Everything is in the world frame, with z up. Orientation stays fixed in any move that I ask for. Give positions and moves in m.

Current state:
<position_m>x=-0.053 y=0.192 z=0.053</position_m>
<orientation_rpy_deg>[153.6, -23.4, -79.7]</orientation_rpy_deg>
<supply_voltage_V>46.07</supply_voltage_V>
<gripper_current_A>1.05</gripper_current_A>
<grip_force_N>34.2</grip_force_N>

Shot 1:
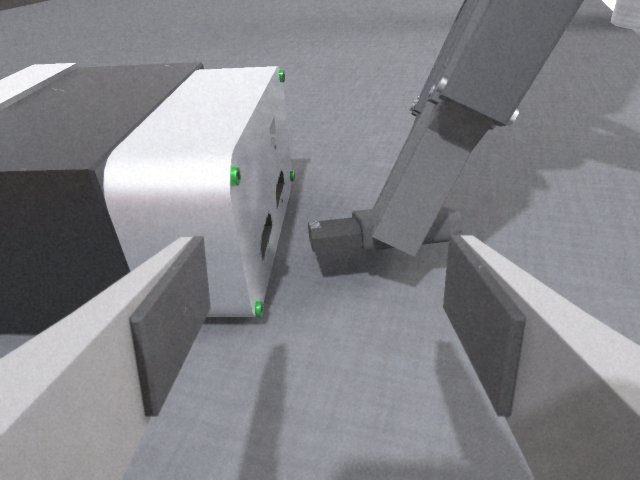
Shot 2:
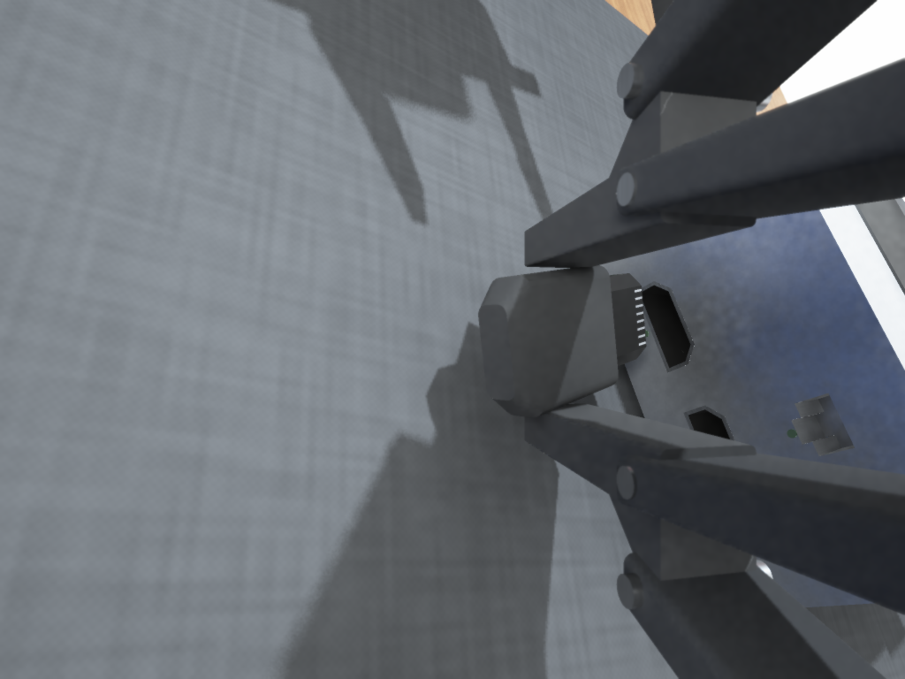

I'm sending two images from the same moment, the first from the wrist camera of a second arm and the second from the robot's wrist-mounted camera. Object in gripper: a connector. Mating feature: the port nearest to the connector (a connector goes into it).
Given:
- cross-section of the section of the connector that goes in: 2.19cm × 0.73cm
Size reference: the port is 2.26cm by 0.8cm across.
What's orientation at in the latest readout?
[153.6, -23.4, -79.7]
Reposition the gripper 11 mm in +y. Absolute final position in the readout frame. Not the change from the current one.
x=-0.053 y=0.203 z=0.053
